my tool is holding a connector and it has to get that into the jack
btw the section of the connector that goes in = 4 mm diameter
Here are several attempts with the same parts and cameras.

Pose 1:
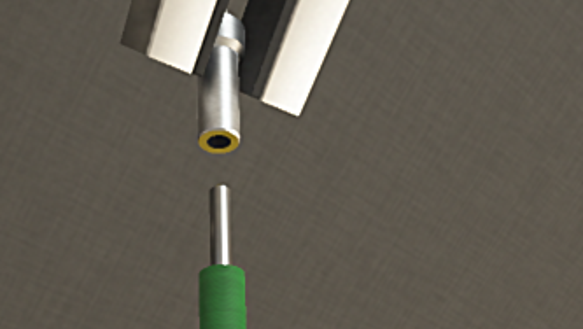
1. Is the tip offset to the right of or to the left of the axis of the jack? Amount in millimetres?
0.0 mm
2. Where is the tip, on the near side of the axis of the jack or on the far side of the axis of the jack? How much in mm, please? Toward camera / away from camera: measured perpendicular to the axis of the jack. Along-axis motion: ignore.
0.0 mm

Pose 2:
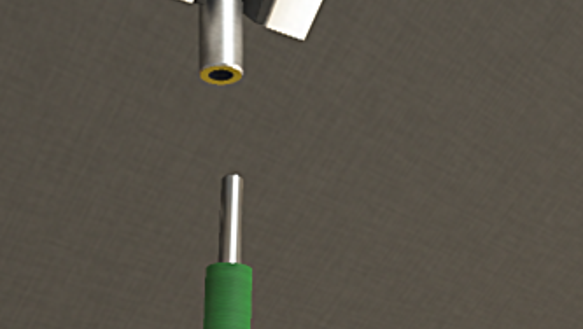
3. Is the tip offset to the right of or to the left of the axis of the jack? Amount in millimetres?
1.9 mm right
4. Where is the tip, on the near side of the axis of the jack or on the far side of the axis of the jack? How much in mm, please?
0.6 mm to the near side

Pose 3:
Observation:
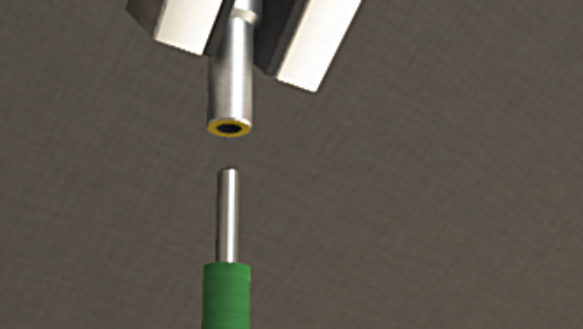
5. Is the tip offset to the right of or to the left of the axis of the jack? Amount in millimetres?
0.0 mm
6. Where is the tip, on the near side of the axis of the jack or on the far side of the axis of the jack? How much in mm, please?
0.0 mm

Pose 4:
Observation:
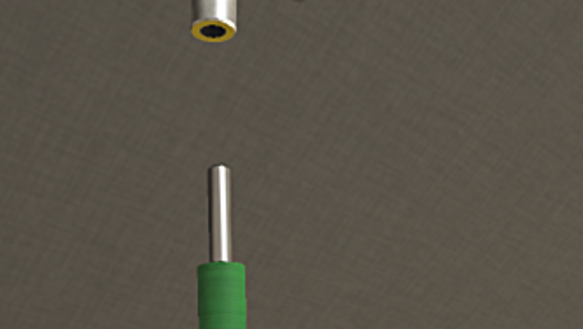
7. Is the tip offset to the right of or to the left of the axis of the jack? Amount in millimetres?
1.4 mm right
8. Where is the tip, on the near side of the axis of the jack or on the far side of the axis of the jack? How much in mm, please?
1.9 mm to the far side

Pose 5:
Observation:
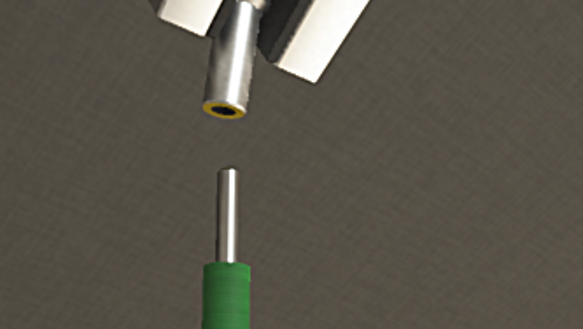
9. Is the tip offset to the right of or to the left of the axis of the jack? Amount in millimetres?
2.5 mm right
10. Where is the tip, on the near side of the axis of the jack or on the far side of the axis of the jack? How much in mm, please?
4.4 mm to the near side

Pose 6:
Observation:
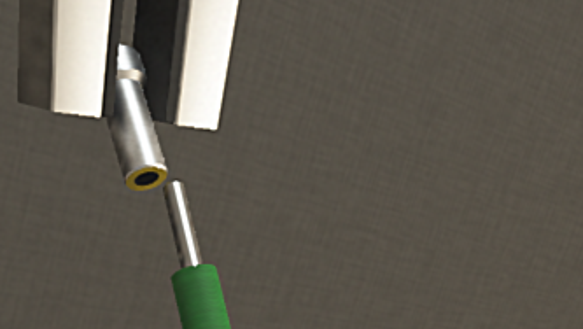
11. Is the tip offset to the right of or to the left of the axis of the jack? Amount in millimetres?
4.3 mm right
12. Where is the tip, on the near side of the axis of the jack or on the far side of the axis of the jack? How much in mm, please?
0.5 mm to the far side

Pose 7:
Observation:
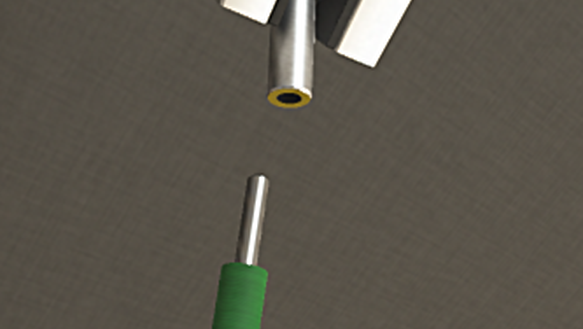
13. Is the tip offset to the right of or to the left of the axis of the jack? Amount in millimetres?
4.9 mm left
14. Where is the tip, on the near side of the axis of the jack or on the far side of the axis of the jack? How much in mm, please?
1.9 mm to the far side

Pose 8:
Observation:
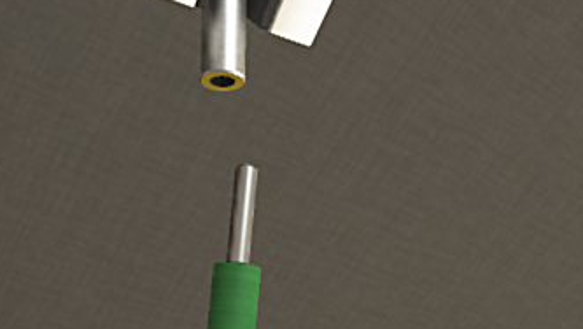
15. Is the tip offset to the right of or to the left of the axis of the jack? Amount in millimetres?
4.6 mm right
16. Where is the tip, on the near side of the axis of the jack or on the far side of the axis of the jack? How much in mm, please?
2.6 mm to the near side
